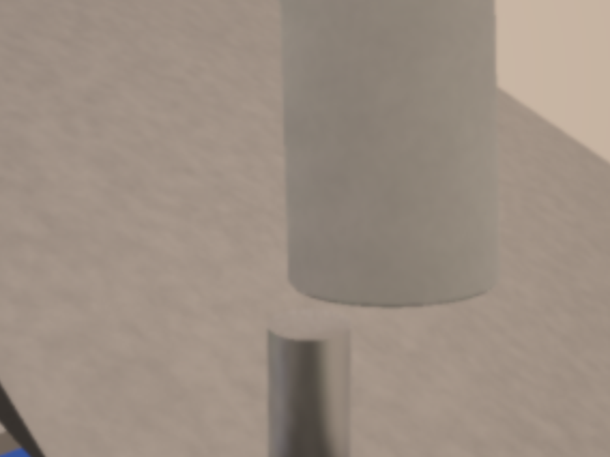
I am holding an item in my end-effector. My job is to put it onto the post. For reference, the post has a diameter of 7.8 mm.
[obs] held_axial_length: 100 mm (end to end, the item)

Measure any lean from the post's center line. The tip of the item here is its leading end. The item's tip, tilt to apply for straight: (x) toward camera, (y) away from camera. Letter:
y

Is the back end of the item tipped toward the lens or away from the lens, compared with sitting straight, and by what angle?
Away from the lens, 5°

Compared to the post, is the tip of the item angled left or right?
Right.

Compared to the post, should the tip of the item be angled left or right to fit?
Left.

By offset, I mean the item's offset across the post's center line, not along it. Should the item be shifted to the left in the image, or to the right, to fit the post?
It should be shifted to the left.

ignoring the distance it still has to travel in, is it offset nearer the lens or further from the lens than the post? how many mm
nearer the lens, 7.7 mm

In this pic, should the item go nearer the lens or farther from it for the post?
Farther

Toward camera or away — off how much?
7.7 mm toward the camera.
